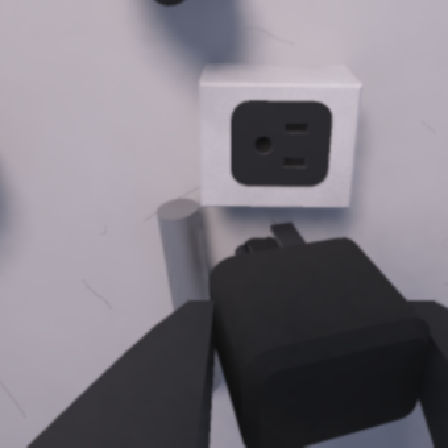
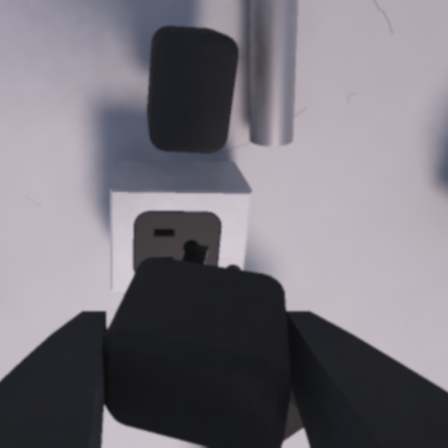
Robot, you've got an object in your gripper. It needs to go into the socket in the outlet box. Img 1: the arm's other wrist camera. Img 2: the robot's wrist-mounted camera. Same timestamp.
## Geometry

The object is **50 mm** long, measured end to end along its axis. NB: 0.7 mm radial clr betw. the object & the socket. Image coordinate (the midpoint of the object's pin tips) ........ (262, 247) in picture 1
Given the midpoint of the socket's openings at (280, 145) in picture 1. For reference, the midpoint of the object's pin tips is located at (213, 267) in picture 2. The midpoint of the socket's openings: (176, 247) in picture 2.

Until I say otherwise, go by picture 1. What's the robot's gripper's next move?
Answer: Tilt the object's rear end 15.7° to the left and 2.7° toward the viewer, pivoting on its tip. Shift the object 9 mm to the right and 15 mm toward the viewer. Then guide it straight in.

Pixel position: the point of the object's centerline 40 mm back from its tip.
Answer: (323, 357)

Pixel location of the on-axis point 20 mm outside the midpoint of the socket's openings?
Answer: (285, 169)

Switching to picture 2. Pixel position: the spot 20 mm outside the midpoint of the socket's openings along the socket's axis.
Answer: (181, 277)

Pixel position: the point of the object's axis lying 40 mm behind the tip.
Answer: (194, 367)

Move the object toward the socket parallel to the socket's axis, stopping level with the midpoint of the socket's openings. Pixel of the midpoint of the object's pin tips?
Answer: (197, 210)

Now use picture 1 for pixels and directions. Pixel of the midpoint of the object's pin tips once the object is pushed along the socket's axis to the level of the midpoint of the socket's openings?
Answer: (258, 187)

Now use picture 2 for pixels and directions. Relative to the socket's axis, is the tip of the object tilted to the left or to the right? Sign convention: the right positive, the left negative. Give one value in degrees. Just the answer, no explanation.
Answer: 15.3
